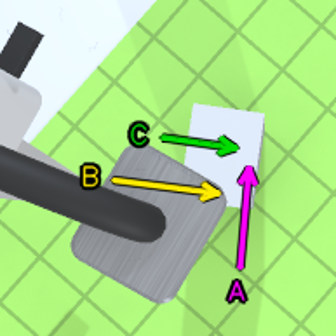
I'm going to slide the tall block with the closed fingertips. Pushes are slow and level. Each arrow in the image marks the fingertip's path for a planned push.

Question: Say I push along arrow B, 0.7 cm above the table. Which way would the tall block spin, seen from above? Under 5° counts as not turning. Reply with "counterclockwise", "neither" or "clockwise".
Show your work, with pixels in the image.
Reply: The push goes from [114, 180] to [217, 193].
In the image, it goes mostly right.
The center of mass is at [225, 160]. Projected to the push's height, it's at [228, 164].
The push's line passes below the center of mass.
Pushing right, below the center of mass, turns it counterclockwise.
Answer: counterclockwise
